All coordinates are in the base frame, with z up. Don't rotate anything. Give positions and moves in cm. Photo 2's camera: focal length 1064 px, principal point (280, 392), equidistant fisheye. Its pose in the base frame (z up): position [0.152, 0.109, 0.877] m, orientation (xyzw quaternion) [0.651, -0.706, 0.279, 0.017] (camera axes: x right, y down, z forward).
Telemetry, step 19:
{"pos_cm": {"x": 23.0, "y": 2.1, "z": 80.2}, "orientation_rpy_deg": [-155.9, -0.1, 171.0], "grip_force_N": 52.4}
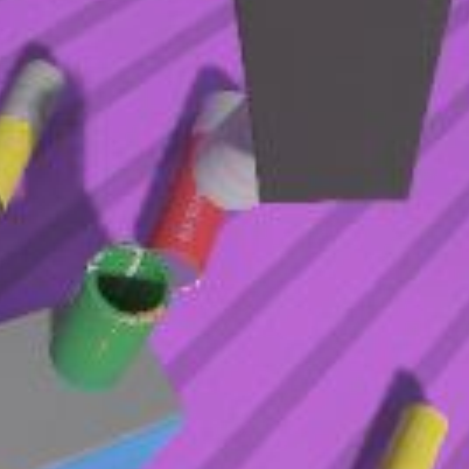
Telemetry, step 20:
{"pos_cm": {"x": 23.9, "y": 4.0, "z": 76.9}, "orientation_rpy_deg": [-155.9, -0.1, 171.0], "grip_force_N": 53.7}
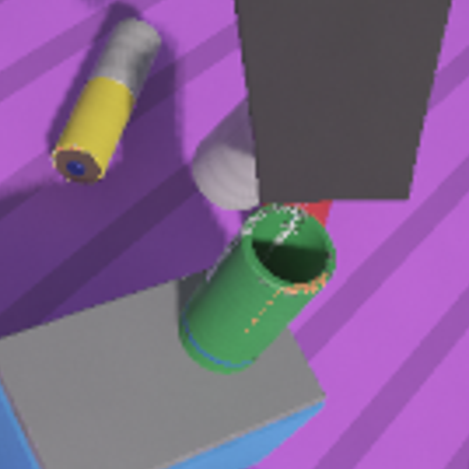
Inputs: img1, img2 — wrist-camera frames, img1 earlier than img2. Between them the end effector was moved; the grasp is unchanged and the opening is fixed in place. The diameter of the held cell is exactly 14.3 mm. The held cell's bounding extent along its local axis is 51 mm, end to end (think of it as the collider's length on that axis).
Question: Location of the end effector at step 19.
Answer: {"x": 23.0, "y": 2.1, "z": 80.2}
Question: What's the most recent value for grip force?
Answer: 53.7 N
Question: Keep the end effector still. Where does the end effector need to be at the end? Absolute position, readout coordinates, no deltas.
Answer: {"x": 23.9, "y": 4.0, "z": 76.9}
